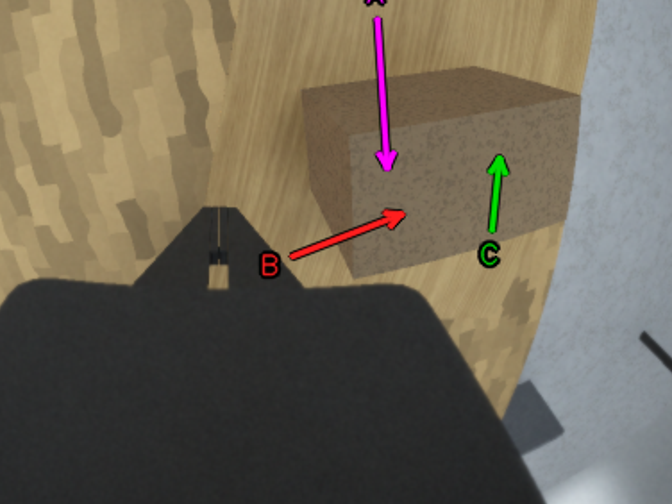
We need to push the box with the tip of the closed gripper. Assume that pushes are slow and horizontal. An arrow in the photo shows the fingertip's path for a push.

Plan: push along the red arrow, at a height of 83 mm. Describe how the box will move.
It slides along with almost no turn.
